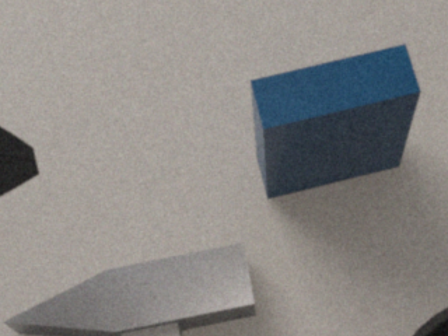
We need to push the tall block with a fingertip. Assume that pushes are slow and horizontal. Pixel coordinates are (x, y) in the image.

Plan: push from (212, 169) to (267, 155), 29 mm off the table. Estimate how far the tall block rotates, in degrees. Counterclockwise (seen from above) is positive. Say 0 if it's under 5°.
0
